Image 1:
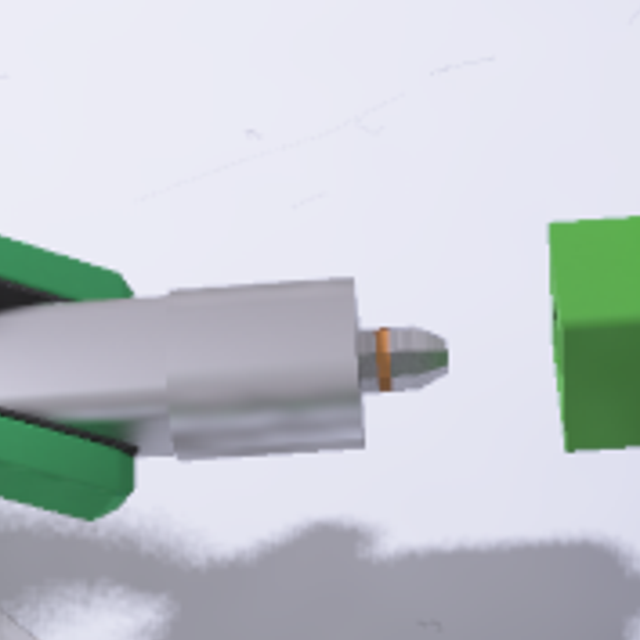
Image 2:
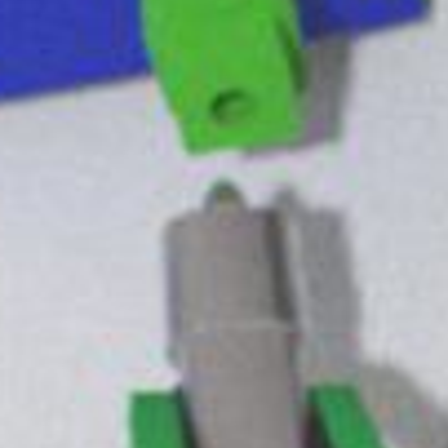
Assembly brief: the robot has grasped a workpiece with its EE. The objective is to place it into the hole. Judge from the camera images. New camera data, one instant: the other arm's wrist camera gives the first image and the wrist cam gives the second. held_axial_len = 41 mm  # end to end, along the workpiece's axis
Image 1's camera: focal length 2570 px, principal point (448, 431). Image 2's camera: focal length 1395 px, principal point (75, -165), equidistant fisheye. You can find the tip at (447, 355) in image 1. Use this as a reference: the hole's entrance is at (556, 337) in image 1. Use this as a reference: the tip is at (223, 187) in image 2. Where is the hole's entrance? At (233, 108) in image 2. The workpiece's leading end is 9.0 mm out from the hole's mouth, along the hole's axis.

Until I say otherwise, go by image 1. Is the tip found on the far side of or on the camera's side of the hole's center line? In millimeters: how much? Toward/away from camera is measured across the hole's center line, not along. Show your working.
Image 1: tip at (447, 355), hole at (556, 337)
Image 2: tip at (223, 187), hole at (233, 108)
Let g be the gap along the axis, d the offset away from image 1's camera, and s the offset downward in image 1
s ≈ 0.9 mm
In image 1 it looks 9.2 mm out along the axis: 1.0 g + 0.04 d = 9.2
In image 2 it looks -2.3 mm across the axis (right is positive): -0.71 d + 0.71 s = -2.3
Solving: g = 9.0 mm, d = 4.1 mm
=> far side, 4.1 mm
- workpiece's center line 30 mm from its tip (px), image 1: (89, 381)
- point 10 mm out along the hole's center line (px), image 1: (434, 345)
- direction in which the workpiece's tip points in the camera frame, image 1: [1.00, -0.07, 0.00]
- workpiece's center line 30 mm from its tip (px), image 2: (244, 408)
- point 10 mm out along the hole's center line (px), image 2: (241, 171)
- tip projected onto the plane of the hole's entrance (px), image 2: (217, 130)
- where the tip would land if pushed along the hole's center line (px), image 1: (555, 347)
